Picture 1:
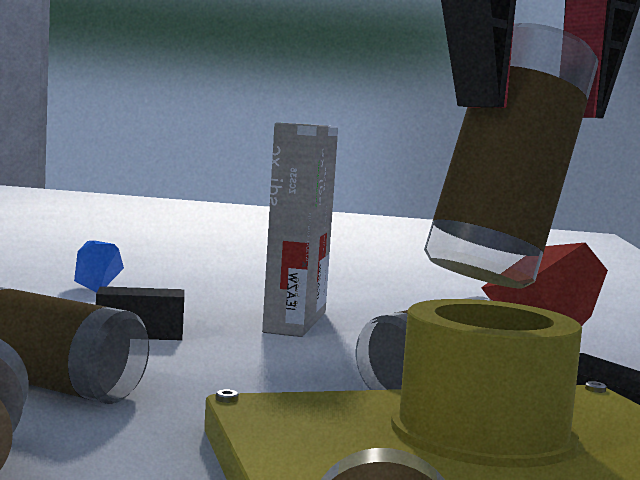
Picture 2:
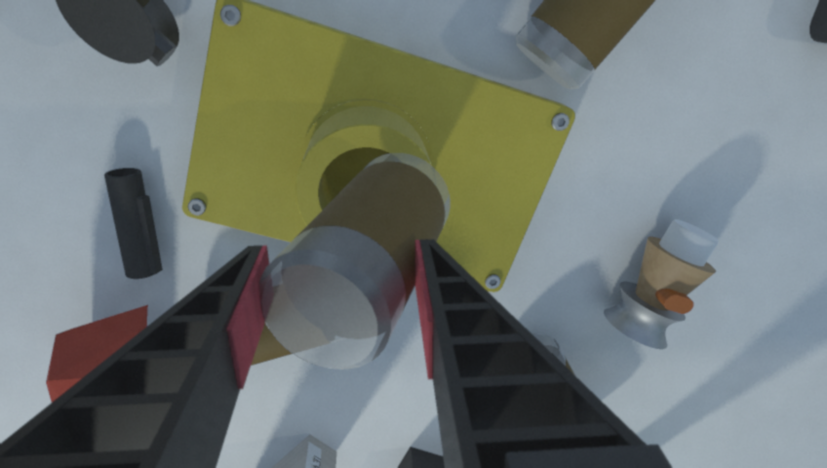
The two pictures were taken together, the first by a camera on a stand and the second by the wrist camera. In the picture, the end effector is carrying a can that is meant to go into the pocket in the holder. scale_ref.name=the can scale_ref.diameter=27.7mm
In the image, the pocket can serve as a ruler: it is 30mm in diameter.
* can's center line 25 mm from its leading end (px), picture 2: [376, 235]
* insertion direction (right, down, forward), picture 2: [-0.08, -0.40, 0.91]
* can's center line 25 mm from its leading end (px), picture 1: [505, 176]
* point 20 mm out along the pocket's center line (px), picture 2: [366, 219]
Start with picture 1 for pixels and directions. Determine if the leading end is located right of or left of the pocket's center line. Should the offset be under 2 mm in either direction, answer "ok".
left
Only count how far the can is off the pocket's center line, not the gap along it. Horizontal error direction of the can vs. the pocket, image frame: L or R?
L
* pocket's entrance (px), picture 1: [493, 316]
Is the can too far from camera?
No
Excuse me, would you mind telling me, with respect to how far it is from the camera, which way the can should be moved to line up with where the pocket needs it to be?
Farther from the camera
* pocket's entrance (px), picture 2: [367, 194]
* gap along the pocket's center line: 12.1 mm
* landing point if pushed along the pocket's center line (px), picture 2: [401, 183]
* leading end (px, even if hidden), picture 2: [404, 197]
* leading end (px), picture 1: [476, 273]
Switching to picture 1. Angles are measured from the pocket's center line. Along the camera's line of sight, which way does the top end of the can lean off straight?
Away from the camera
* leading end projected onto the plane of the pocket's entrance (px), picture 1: [471, 322]
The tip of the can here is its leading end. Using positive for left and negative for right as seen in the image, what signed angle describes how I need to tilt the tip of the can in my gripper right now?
-11.0°
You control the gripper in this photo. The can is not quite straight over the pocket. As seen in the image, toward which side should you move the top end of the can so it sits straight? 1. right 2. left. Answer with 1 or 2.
2
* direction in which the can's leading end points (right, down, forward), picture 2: [0.26, -0.44, 0.86]
